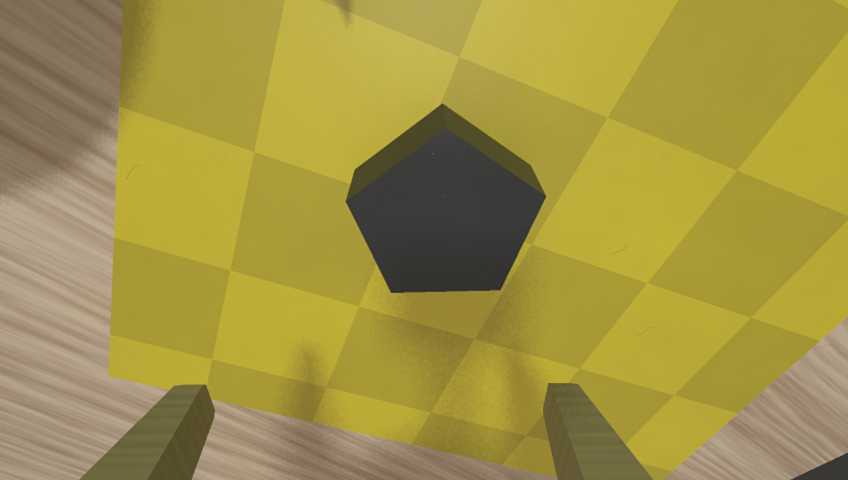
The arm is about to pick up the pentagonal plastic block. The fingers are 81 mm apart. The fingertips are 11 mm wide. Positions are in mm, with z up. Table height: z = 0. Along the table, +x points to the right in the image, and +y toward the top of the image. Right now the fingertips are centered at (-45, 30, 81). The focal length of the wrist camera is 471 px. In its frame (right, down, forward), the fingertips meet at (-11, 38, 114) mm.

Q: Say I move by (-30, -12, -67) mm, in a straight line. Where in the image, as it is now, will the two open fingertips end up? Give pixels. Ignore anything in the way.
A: (203, 273) and (420, 272)

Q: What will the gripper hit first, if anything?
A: The pentagonal plastic block

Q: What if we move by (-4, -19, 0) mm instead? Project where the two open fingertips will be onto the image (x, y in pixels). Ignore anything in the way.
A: (211, 444) and (519, 443)

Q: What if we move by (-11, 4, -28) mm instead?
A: (203, 309) and (486, 308)

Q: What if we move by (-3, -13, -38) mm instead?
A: (255, 326) and (504, 326)

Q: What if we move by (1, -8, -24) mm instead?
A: (251, 348) and (526, 347)

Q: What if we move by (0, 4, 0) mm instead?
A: (206, 384) and (548, 383)

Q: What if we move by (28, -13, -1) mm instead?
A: (332, 427) and (645, 426)

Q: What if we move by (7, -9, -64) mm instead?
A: (300, 269) and (521, 269)
